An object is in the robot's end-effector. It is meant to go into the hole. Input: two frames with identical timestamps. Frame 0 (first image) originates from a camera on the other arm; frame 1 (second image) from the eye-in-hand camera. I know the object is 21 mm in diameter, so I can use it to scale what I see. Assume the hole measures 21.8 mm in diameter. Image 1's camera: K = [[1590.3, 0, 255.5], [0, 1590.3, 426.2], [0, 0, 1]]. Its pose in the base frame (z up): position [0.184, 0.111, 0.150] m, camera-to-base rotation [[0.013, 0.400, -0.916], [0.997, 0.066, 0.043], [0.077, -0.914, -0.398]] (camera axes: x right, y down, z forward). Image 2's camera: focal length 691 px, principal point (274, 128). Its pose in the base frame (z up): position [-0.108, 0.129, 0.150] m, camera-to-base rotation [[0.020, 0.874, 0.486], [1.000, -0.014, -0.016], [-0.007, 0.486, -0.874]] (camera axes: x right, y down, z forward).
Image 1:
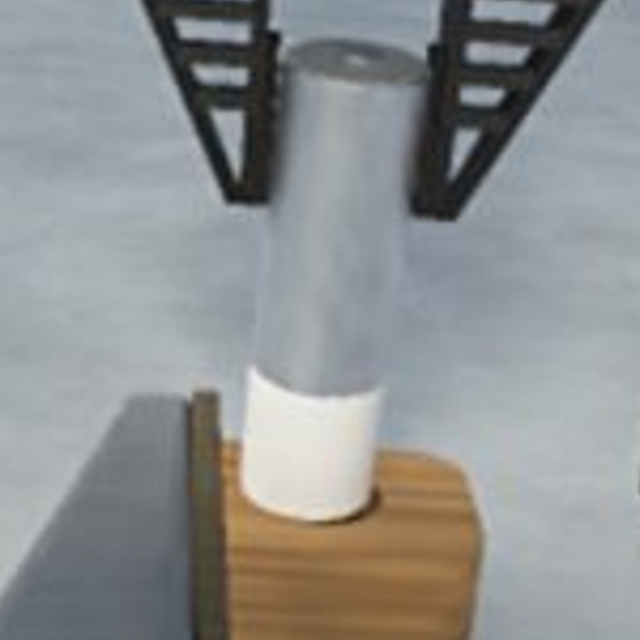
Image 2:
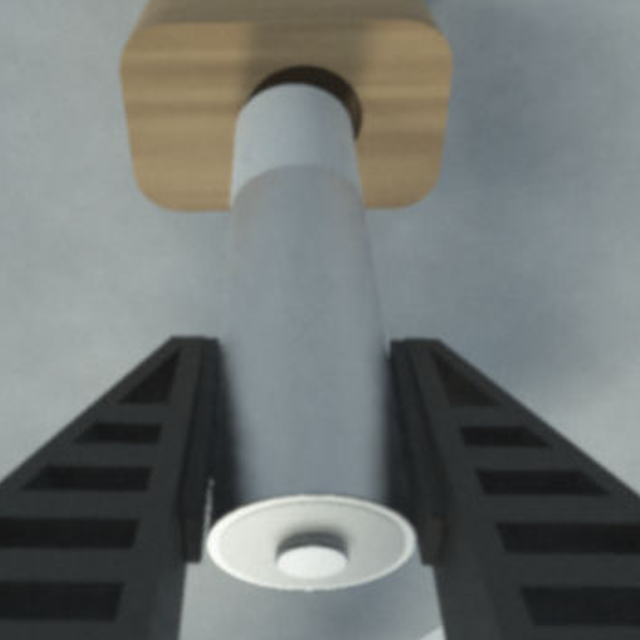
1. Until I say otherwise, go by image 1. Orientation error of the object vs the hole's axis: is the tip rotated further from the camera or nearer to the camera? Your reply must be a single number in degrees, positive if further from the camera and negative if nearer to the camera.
7.0
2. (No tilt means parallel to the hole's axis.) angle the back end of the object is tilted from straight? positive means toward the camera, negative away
+7.0°
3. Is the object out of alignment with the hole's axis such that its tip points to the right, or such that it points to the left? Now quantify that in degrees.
1.1 deg left
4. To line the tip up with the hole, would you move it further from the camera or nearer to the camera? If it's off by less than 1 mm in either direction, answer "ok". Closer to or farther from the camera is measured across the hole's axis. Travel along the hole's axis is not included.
Further
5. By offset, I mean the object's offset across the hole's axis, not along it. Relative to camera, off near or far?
Near
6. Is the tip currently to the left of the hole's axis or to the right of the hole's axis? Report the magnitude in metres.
0.0017 m left
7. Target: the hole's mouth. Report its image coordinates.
(315, 493)
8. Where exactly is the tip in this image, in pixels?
(305, 485)
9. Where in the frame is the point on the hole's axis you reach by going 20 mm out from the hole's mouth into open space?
(326, 378)
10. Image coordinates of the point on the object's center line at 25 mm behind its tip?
(321, 347)
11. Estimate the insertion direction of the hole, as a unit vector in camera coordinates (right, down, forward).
[-0.08, 0.91, 0.40]
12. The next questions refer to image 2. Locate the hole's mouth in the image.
(303, 119)
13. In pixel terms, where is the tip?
(293, 132)
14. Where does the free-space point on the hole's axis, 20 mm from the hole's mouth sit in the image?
(307, 179)
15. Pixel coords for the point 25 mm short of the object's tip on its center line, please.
(297, 229)
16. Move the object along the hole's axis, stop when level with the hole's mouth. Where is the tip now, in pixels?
(293, 126)
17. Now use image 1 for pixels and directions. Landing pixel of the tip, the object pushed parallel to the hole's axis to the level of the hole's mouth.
(303, 496)
